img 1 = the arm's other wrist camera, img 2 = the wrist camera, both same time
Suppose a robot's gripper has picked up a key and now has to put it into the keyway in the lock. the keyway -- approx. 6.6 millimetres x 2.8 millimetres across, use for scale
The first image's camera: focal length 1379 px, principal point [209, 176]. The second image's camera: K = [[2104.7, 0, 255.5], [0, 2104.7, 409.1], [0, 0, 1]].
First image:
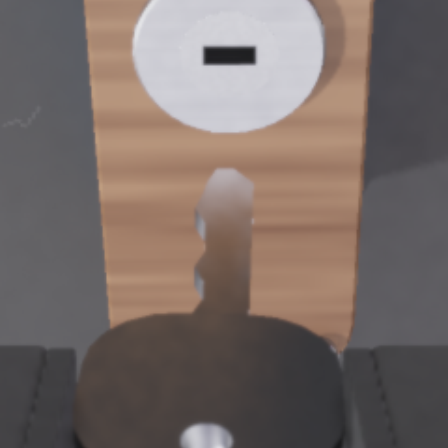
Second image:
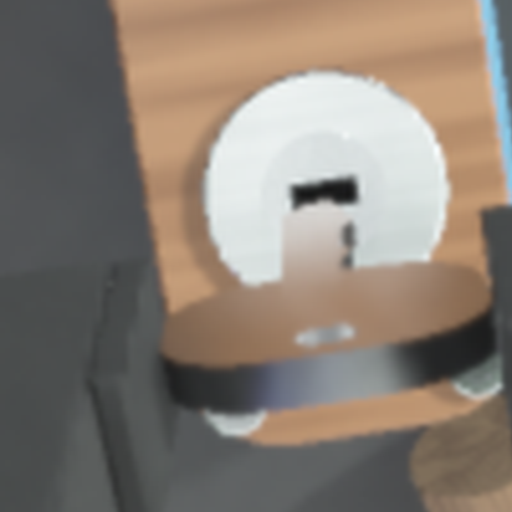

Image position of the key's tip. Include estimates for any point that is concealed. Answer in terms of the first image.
[225, 177]

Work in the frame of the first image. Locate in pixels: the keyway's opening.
[229, 55]

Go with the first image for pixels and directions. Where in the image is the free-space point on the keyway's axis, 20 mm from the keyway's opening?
[230, 148]

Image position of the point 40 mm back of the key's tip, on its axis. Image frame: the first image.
[209, 413]

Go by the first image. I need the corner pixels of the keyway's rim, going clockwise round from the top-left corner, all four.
[202, 45], [256, 45], [256, 64], [202, 65]

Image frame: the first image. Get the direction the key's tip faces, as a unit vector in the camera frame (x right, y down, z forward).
[0.04, -0.48, 0.88]

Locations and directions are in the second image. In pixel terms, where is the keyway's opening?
[324, 194]

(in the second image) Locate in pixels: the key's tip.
[319, 216]

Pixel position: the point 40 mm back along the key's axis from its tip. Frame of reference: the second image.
[328, 337]

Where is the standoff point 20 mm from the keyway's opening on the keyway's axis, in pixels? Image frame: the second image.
[314, 211]

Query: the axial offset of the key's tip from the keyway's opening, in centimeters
2.56 cm

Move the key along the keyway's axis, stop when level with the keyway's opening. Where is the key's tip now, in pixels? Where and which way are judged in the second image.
[331, 194]

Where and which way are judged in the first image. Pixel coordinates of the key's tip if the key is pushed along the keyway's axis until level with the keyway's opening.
[224, 54]

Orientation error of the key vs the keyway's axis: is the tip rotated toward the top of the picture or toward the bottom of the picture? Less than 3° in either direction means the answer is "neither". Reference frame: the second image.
up

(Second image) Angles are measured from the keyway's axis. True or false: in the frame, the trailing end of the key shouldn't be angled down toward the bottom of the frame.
True

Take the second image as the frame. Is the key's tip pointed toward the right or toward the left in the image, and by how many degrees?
Toward the left, 3°

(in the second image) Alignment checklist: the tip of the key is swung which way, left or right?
left

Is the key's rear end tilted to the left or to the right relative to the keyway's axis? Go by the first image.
left

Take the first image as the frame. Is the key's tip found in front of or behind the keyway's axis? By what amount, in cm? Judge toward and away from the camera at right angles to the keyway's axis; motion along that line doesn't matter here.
in front, 0.01 cm

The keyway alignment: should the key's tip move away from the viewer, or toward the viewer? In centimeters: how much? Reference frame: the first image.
away, 0.01 cm

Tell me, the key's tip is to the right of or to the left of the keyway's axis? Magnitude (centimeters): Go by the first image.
left, 0.07 cm

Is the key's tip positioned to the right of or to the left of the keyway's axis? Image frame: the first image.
left
